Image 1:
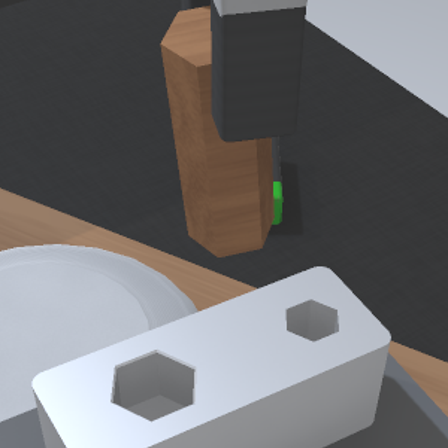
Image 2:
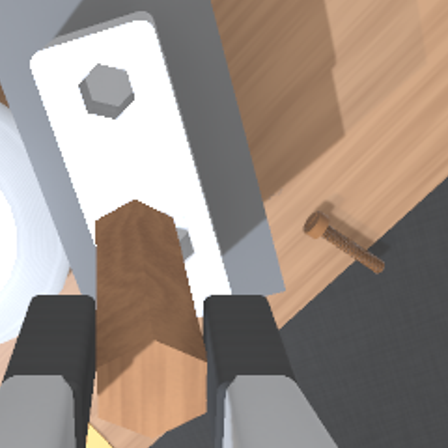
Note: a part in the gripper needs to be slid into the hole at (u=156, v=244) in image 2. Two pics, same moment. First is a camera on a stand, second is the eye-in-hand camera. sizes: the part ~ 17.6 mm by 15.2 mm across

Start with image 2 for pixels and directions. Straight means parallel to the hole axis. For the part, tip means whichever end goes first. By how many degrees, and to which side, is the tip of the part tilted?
4° to the left
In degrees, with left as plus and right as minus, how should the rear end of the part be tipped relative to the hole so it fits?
+4°
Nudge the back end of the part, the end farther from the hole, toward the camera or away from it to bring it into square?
Toward the camera
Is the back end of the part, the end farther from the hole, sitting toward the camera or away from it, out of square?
Away from it
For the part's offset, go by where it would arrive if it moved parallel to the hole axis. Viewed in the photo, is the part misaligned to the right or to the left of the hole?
Left
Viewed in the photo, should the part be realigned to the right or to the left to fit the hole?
Right
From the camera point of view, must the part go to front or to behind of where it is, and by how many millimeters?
To behind, 18.2 mm
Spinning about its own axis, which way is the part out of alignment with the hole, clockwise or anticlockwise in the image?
It's out clockwise.
